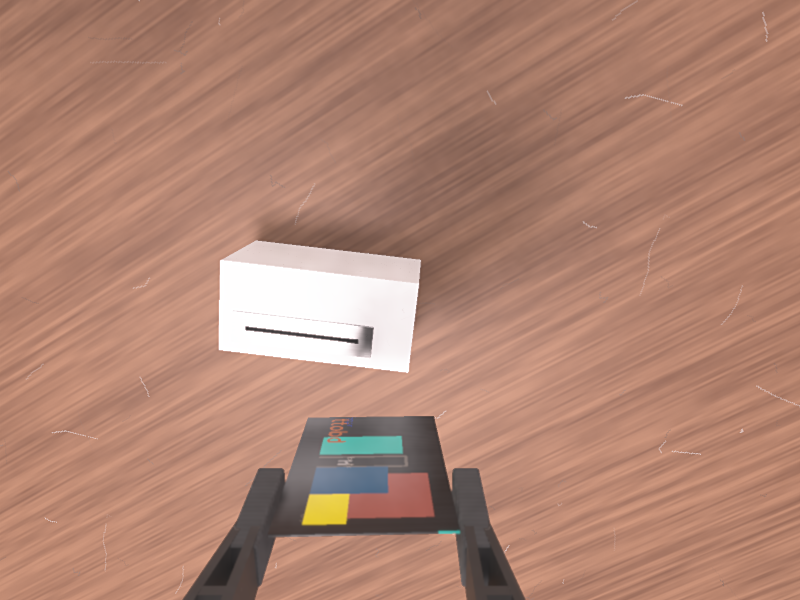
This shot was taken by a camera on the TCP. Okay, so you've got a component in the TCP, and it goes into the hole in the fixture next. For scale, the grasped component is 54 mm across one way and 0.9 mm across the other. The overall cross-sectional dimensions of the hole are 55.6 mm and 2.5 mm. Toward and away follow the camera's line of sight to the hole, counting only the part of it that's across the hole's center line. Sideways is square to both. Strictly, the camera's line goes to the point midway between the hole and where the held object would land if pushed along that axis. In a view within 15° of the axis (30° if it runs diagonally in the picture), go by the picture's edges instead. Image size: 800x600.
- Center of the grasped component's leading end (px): (371, 417)
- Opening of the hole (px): (301, 334)
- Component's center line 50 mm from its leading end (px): (368, 473)
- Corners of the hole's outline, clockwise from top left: (244, 325), (358, 339), (358, 344), (244, 330)
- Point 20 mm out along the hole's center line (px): (291, 349)
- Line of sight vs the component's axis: 22°
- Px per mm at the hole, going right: 2.1
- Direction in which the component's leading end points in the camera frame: [-0.04, -0.18, 0.98]
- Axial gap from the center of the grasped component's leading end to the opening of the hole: 37.4 mm
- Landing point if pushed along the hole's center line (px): (379, 382)
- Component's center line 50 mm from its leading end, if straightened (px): (356, 485)

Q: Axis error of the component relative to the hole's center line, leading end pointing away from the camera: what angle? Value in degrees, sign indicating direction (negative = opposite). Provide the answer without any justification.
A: 7

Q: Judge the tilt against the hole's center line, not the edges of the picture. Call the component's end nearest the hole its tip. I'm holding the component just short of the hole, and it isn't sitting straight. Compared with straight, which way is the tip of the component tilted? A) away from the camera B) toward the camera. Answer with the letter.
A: A

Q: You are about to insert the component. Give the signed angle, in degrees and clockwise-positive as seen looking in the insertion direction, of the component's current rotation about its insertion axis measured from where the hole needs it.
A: -6°

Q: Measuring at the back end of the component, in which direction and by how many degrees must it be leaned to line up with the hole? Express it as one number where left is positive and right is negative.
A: +2°

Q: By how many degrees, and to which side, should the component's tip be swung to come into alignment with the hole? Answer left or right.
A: 2 degrees, right

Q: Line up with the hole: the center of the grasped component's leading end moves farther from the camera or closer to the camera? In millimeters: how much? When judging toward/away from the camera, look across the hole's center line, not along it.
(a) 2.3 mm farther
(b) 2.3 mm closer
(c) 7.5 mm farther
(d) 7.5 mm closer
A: d
